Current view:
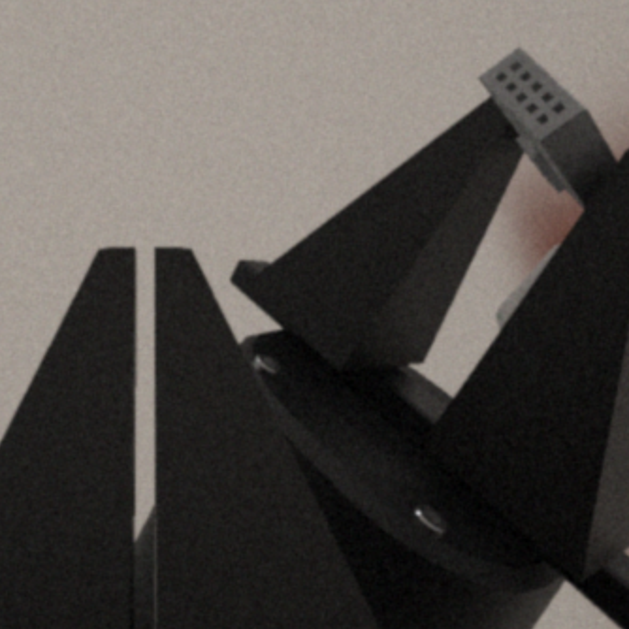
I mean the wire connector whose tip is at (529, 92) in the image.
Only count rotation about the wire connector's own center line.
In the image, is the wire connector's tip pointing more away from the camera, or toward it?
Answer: toward
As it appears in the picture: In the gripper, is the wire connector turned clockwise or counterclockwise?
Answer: clockwise
